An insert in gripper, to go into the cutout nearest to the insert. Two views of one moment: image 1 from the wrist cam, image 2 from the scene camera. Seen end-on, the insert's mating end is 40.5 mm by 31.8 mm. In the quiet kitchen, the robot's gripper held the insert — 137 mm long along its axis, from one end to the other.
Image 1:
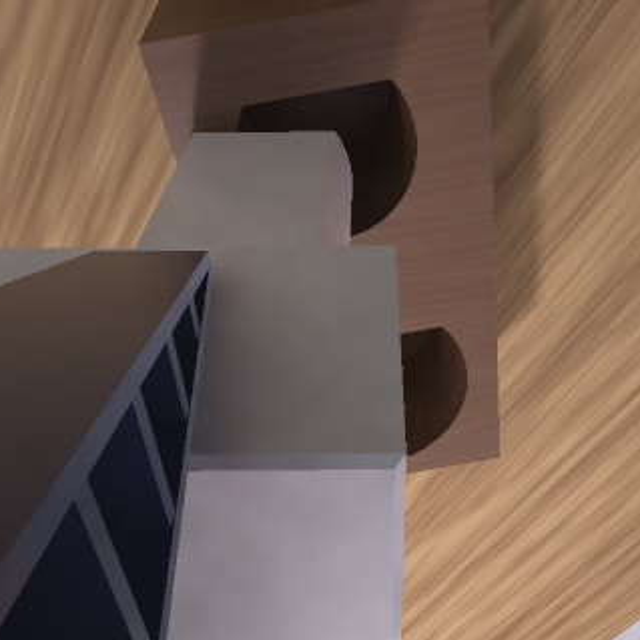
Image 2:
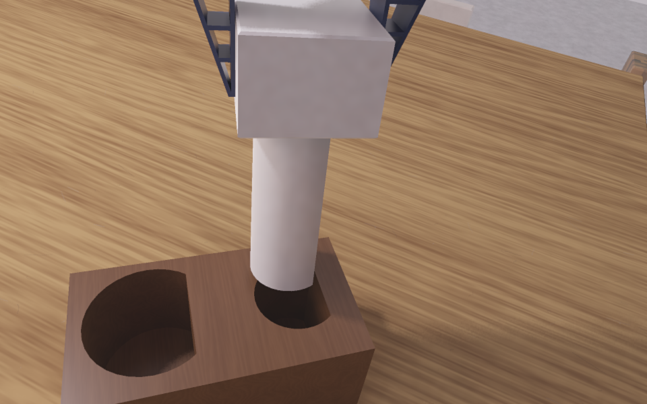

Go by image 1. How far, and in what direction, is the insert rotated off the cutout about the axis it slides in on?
7.5 degrees clockwise

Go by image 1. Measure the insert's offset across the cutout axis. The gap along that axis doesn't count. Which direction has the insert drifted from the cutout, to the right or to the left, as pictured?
It has drifted to the left.

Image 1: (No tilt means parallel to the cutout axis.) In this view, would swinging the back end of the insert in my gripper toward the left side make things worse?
Yes

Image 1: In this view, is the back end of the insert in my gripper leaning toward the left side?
Yes

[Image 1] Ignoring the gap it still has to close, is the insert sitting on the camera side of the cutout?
No

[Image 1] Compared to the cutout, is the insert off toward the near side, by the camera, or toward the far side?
Toward the far side, 3.5 mm.

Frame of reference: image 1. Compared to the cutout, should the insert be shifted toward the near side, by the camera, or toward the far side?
Toward the near side, 3.5 mm.
